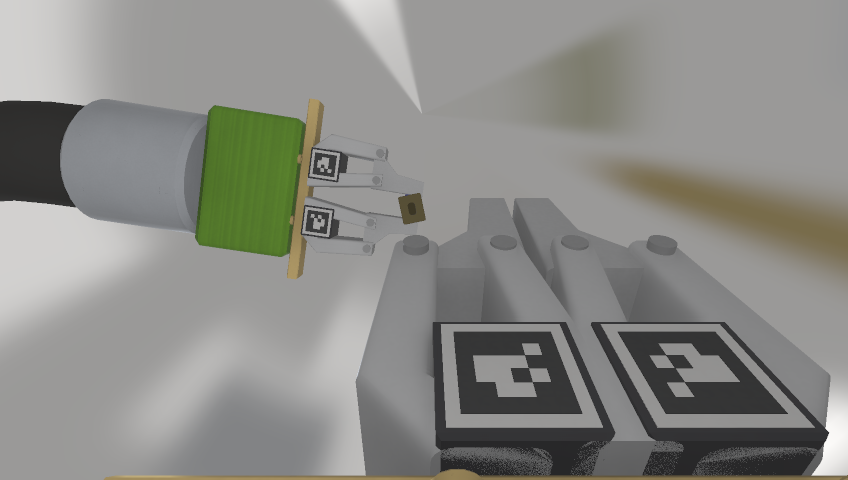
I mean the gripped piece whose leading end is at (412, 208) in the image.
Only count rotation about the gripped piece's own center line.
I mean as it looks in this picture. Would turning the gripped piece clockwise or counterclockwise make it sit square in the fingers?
Clockwise
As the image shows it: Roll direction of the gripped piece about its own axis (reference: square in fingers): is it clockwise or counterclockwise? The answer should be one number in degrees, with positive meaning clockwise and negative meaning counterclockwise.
-20
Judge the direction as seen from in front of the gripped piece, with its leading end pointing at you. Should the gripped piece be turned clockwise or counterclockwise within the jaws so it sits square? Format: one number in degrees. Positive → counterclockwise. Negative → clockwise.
-20
